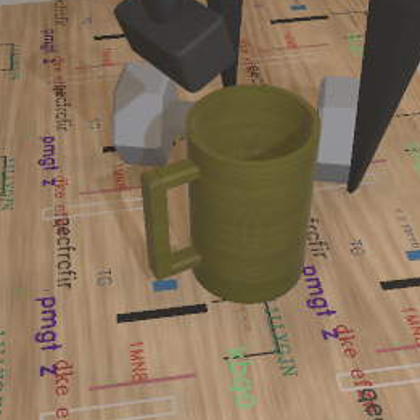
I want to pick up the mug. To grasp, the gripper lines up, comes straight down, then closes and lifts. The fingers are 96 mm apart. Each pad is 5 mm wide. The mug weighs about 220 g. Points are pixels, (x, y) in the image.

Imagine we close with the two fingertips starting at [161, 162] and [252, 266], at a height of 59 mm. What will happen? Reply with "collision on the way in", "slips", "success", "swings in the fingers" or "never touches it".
success
